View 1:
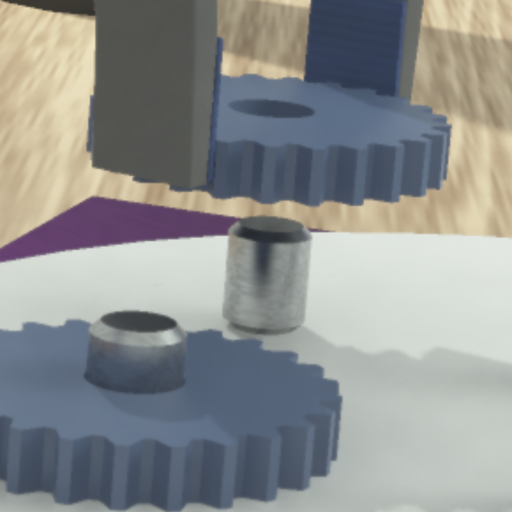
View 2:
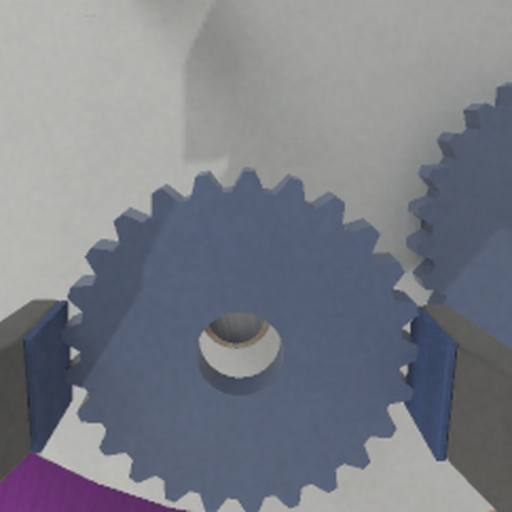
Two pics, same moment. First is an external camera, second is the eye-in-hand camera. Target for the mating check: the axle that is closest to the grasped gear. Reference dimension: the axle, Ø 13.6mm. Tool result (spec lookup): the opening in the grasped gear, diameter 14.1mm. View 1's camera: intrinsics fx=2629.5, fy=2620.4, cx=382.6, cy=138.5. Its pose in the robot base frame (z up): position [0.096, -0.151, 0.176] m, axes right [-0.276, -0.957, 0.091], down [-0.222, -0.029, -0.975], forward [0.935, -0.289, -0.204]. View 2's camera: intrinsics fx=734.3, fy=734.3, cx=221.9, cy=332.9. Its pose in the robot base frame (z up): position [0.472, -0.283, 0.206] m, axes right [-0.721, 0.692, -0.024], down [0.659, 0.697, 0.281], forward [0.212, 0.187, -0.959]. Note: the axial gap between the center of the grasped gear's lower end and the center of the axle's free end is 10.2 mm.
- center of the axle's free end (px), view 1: (271, 223)
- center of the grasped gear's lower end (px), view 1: (267, 162)
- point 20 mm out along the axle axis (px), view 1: (281, 103)
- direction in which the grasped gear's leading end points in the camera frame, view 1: [-0.09, 0.97, 0.20]
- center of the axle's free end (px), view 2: (236, 316)
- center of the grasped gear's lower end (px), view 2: (239, 338)
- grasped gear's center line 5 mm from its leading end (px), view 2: (239, 347)
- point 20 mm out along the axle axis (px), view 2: (235, 348)
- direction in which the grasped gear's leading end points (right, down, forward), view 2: [0.02, -0.28, 0.96]
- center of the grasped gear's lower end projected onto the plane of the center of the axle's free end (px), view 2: (239, 323)
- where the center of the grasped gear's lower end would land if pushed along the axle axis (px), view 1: (262, 223)

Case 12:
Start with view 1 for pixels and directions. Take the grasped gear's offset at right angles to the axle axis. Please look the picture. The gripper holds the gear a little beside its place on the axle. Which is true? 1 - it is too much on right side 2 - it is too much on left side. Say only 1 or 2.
2

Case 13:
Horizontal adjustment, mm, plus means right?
2 mm

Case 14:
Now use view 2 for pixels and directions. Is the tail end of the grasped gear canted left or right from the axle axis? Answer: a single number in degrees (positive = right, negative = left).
0
